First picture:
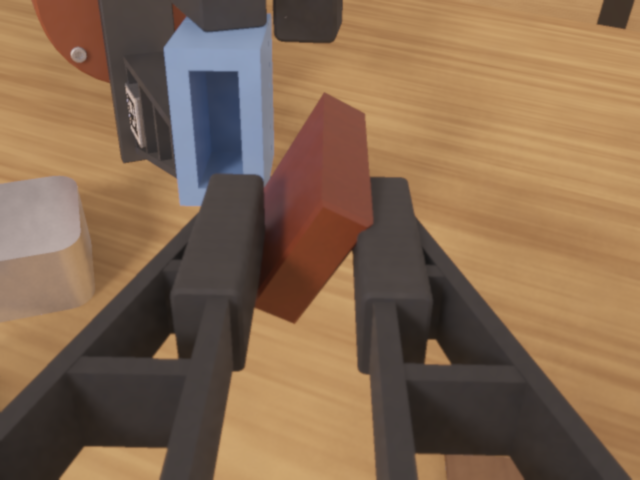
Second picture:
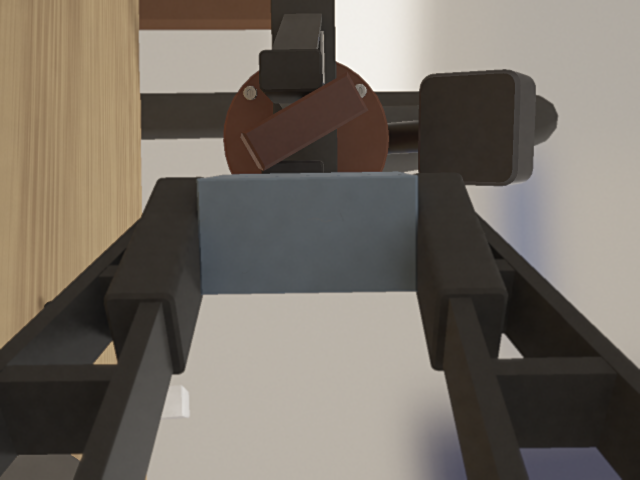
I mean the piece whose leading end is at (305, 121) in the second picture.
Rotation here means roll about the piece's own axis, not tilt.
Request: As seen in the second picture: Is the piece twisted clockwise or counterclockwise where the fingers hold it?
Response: Counterclockwise

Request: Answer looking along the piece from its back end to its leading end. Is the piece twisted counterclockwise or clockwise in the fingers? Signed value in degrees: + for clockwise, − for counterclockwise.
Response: 28.8

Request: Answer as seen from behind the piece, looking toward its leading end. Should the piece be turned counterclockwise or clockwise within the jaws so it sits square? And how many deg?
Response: 28.8° counterclockwise
